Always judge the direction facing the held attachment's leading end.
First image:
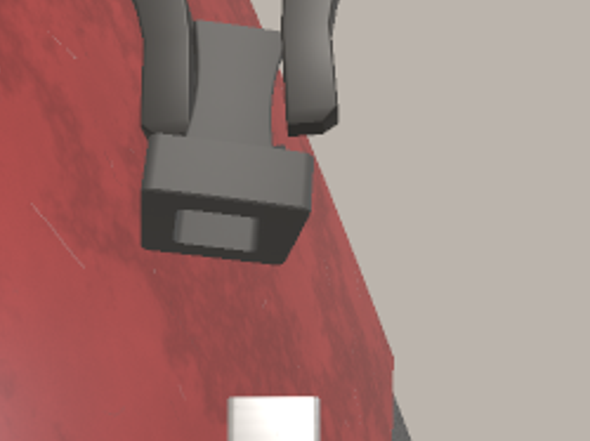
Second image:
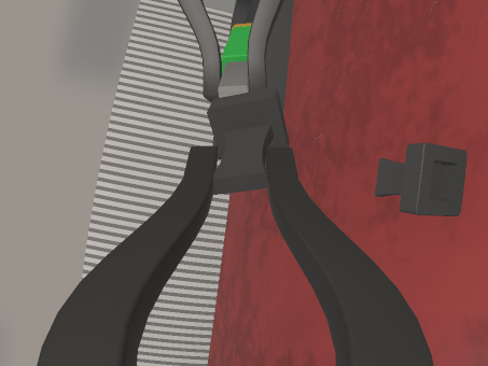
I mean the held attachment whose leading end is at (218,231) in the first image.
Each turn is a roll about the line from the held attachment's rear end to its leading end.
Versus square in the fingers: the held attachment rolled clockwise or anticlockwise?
clockwise
